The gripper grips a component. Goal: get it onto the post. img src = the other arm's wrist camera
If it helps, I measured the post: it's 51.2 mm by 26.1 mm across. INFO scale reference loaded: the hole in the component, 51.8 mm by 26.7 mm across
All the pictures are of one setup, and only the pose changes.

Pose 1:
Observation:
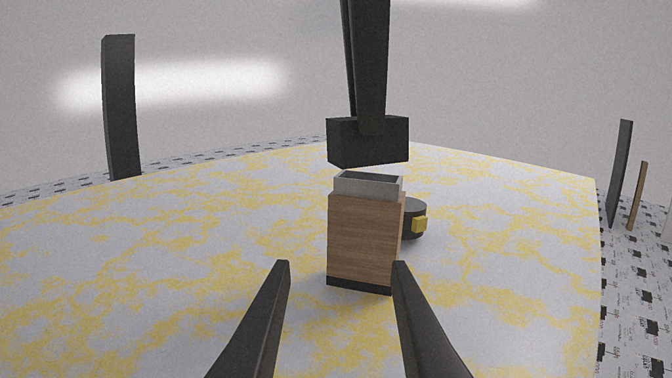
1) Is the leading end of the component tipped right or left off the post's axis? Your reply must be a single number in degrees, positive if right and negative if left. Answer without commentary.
4
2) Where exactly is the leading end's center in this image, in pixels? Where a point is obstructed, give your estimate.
[367, 161]
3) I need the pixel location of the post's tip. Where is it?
[369, 176]
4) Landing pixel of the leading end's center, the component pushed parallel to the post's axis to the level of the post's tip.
[366, 178]

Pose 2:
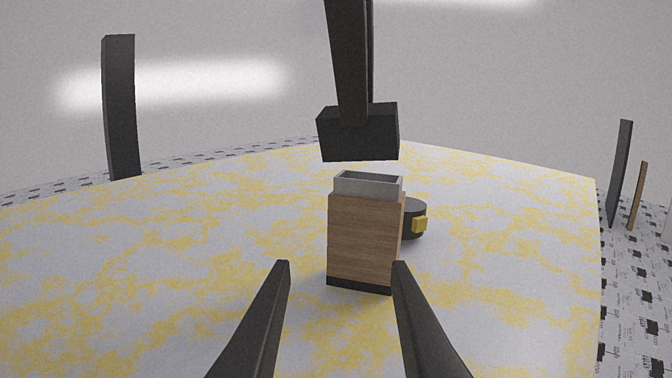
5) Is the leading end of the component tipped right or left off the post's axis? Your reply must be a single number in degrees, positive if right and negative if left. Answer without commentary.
8
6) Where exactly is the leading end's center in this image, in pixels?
[362, 152]
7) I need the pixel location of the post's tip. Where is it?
[369, 176]
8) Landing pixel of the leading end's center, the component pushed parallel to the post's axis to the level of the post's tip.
[361, 179]

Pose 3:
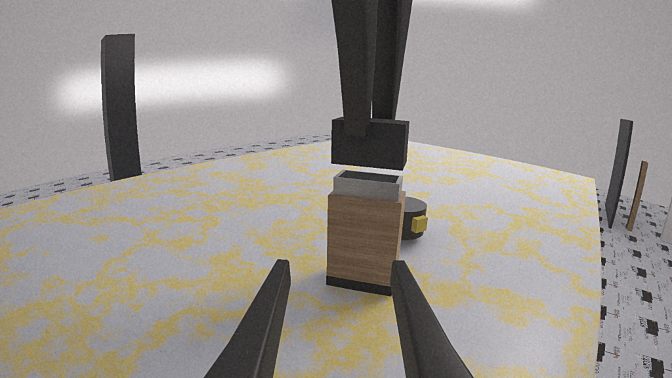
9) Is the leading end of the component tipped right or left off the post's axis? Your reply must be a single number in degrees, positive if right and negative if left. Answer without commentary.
0
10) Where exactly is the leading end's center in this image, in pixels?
[370, 163]
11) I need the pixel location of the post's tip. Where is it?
[369, 176]
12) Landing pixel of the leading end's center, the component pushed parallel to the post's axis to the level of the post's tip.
[369, 176]

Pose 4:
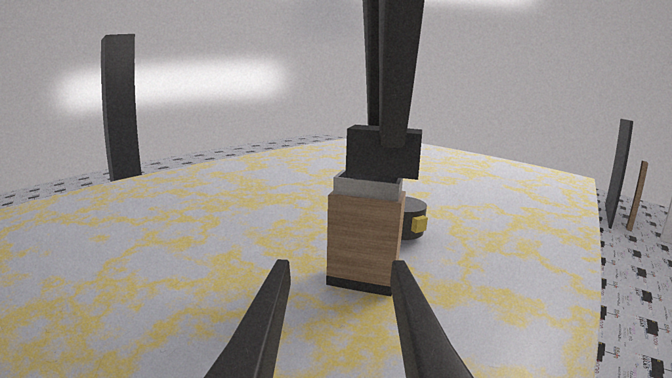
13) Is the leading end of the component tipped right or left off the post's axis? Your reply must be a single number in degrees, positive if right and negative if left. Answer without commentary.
0
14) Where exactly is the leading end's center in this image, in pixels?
[383, 171]
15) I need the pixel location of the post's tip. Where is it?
[369, 176]
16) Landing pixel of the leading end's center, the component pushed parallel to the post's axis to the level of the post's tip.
[383, 177]

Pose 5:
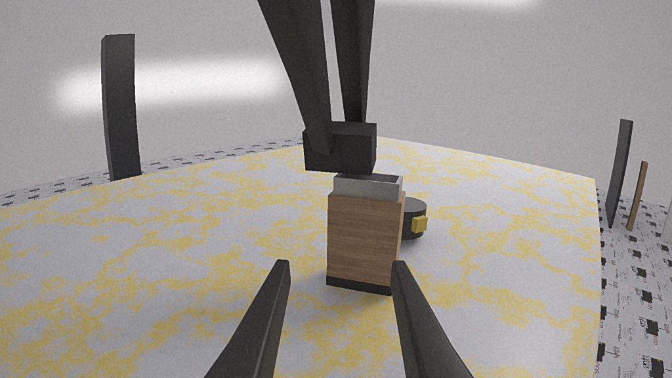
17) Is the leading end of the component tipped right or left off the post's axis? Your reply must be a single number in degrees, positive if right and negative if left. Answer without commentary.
3
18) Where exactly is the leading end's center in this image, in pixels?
[341, 165]
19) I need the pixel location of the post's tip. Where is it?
[369, 176]
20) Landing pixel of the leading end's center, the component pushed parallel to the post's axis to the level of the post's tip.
[341, 169]

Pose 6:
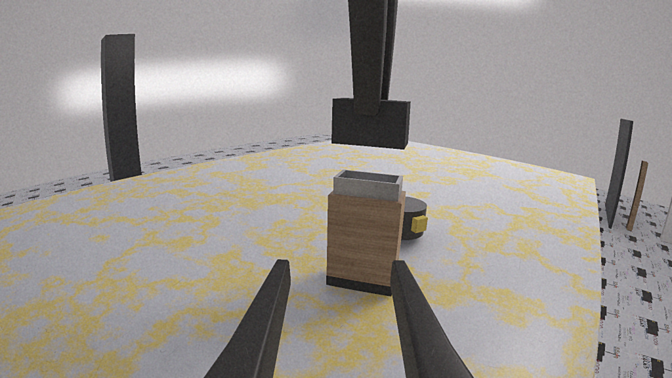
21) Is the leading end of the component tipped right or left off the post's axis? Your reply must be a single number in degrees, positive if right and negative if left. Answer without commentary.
0
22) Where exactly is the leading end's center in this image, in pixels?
[371, 143]
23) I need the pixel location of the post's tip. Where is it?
[369, 176]
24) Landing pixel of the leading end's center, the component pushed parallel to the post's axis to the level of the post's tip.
[369, 176]

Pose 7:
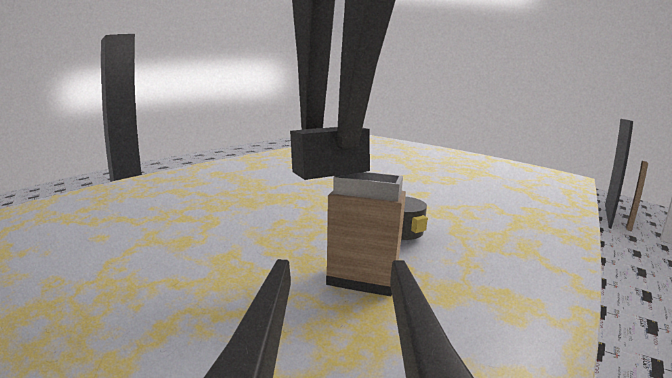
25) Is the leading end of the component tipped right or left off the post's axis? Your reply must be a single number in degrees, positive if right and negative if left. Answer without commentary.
3
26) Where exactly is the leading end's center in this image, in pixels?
[330, 171]
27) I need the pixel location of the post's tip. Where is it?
[369, 176]
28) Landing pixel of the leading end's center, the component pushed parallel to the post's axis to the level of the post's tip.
[330, 174]

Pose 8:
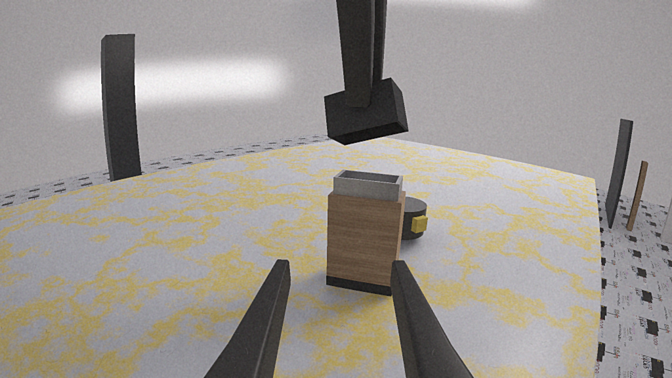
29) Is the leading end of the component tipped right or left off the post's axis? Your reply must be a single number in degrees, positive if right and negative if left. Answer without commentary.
10
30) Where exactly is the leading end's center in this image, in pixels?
[369, 134]
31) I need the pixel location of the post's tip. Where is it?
[369, 176]
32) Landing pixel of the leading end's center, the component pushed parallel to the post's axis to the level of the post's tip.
[366, 178]
